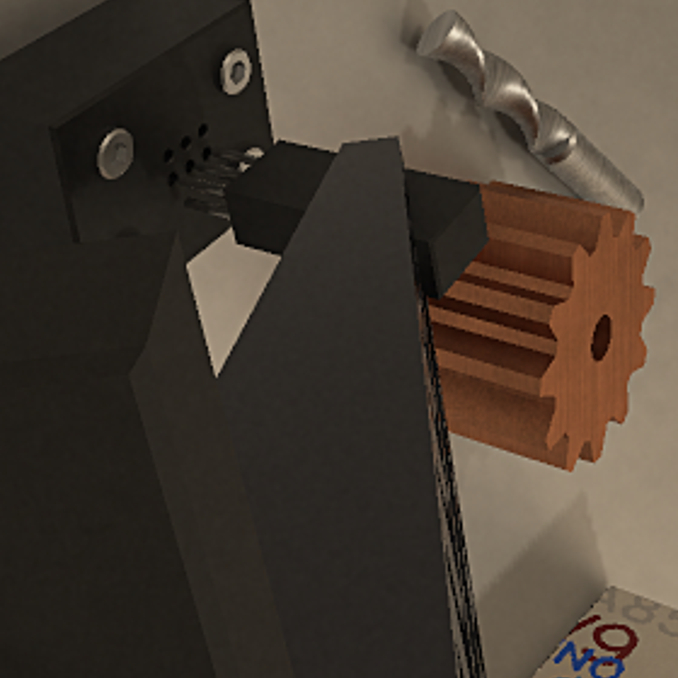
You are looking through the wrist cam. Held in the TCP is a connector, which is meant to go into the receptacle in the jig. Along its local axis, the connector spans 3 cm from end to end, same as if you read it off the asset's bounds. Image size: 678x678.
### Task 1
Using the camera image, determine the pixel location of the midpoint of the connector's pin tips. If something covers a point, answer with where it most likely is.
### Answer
[201, 176]
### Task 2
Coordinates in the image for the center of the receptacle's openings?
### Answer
[188, 154]
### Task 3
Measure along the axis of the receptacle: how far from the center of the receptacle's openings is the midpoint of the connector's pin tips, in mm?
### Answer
1.0 mm
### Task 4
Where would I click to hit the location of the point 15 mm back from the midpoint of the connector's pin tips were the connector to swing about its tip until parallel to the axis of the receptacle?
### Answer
[325, 207]
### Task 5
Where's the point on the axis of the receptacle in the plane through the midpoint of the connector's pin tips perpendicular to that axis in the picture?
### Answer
[196, 156]
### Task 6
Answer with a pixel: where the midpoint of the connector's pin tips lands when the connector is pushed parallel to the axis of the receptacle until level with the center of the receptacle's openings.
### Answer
[193, 174]
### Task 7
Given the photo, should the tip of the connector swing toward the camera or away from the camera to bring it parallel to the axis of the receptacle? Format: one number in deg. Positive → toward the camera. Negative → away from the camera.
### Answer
0
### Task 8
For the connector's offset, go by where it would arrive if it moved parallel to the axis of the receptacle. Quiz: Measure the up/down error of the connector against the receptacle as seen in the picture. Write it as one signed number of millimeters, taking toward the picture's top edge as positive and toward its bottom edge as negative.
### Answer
-1.7 mm
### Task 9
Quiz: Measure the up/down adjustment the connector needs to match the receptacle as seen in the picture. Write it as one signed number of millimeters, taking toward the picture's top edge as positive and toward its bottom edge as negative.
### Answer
+1.7 mm
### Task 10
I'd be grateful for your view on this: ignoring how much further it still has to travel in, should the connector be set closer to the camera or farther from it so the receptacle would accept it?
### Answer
closer
